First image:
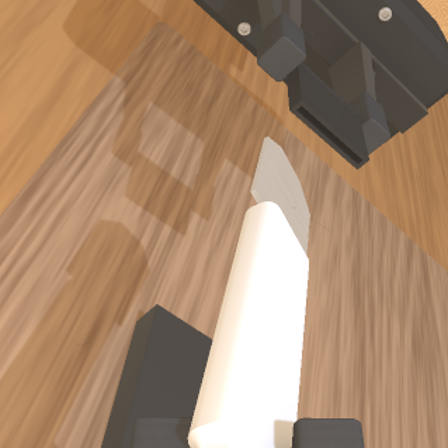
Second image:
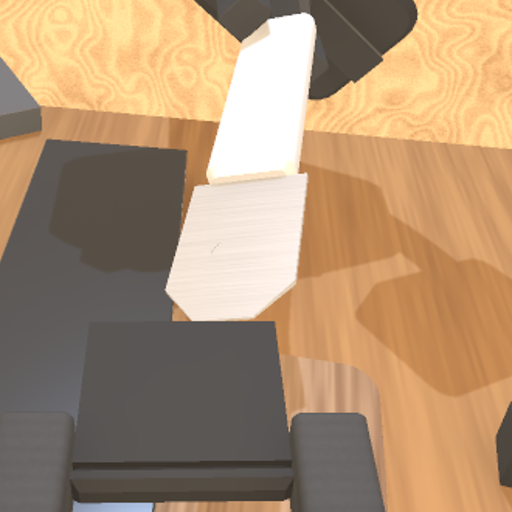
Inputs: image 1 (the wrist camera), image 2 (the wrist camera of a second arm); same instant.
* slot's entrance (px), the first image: [330, 135]
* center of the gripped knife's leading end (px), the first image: [289, 164]
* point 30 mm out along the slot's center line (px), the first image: [340, 198]
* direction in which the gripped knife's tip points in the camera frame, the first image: [0.10, -0.44, 0.89]
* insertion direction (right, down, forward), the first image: [0.00, -0.59, 0.81]
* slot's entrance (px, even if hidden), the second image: [182, 331]
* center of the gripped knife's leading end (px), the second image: [222, 319]
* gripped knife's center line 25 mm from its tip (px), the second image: [241, 225]
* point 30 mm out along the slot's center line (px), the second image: [182, 210]
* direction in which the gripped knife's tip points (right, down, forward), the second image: [-0.17, 0.61, -0.78]
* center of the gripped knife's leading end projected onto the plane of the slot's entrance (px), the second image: [225, 372]
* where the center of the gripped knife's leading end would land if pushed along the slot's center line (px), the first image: [288, 142]
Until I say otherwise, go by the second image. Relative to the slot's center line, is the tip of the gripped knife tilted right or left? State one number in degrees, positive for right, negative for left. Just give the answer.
-11
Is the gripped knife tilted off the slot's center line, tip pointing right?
no
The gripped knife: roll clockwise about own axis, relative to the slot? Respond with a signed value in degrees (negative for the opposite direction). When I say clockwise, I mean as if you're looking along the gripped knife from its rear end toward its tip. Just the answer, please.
+18
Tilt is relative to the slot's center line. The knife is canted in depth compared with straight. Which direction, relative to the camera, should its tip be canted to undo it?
Toward the camera
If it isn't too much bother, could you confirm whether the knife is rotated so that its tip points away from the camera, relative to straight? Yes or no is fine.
Yes
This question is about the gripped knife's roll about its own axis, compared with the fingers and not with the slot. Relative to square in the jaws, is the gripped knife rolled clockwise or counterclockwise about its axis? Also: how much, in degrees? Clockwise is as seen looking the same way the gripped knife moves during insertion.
28° counterclockwise
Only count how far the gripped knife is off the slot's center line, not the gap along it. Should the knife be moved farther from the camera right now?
No
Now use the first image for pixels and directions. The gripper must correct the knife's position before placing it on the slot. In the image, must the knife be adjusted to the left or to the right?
To the right
